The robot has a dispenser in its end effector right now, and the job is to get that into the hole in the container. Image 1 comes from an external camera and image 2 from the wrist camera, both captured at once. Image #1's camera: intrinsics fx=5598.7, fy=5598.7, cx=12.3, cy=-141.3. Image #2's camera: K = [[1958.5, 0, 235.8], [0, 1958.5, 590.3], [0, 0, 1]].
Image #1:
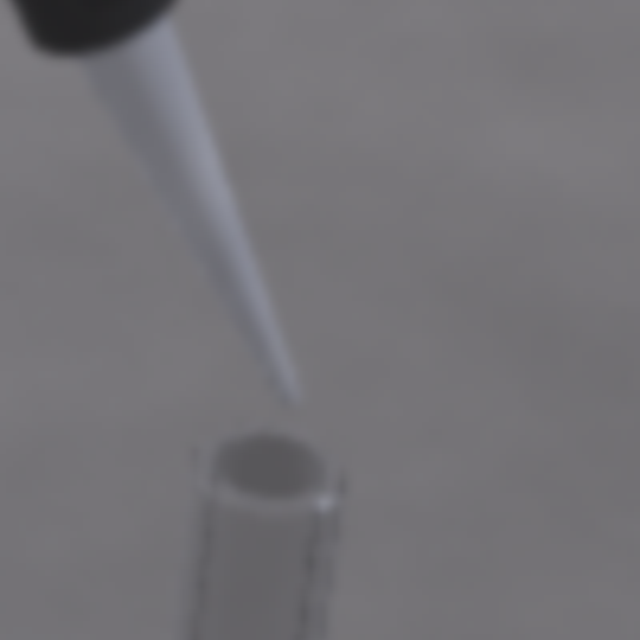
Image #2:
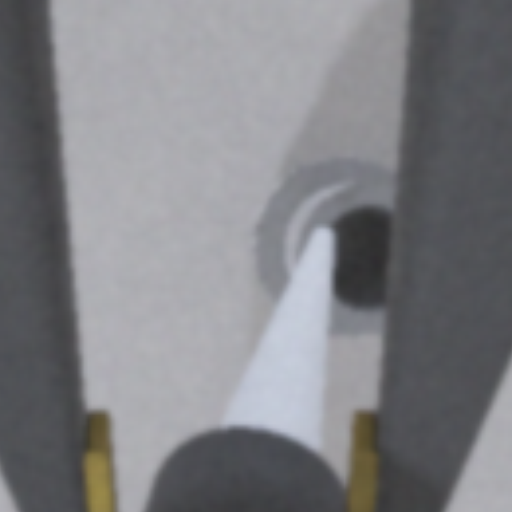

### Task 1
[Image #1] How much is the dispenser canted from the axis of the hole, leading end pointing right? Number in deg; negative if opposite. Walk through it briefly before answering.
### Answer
Leading end at (290, 400)
30 mm back along its center line: (168, 138)
If it were straight, that would be at (323, 136)
The difference has a component of 154.2 px left
At about 10.73 px/mm, that's 154.2 / 10.73 = 14.4 mm
Its rear end leans asin(14.4 / 30) = 29° that way, so its leading end points right
Final answer: 29
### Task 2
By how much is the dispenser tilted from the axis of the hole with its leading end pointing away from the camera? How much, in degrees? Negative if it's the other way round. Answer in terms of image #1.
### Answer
-5
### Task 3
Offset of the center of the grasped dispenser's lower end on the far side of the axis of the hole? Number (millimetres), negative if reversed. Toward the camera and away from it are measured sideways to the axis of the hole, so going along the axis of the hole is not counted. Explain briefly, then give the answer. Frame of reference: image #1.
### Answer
Leading end at (290, 400), hole at (269, 465)
Gap along the axis ≈ 4.2 mm
Pushed straight in, it lands at (286, 435)
Its miss has a component of 32.3 px away from the camera
Scale that way ≈ 6.12 px/mm
Offset = 32.3 / 6.12 = 5.3 mm
Final answer: 5.3
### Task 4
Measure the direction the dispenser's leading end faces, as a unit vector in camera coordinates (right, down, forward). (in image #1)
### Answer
[0.40, 0.85, 0.35]
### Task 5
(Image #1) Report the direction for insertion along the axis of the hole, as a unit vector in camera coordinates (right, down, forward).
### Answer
[-0.08, 0.86, 0.50]
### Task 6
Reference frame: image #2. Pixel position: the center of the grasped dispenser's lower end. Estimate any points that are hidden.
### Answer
(323, 236)
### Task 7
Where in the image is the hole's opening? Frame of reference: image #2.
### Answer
(371, 259)
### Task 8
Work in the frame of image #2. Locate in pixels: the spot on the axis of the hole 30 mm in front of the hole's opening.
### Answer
(396, 269)
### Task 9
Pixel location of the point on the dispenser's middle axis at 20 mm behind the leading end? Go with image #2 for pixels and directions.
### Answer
(294, 346)
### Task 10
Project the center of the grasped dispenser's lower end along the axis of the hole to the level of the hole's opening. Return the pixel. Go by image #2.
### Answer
(321, 236)
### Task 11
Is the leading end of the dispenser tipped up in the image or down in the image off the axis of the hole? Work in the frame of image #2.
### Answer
Up
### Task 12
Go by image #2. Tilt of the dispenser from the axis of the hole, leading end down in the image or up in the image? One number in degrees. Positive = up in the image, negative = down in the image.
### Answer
27
